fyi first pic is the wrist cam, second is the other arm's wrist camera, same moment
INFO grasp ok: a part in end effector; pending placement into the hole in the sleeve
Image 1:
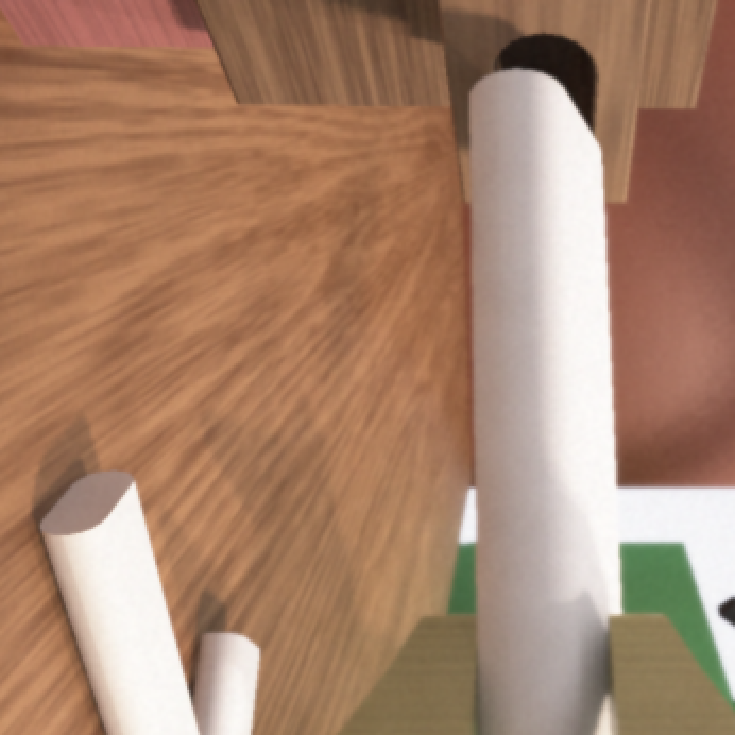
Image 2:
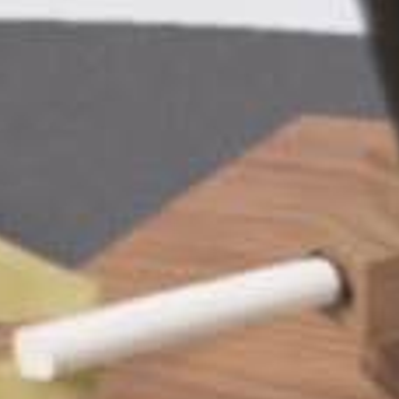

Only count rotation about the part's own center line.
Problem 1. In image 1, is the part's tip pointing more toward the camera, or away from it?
Away
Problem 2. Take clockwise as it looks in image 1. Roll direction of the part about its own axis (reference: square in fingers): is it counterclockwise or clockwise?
Counterclockwise
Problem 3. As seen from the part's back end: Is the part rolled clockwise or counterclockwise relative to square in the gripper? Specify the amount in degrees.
22 degrees counterclockwise
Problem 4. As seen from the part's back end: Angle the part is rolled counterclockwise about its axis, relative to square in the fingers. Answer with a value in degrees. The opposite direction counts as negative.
+22
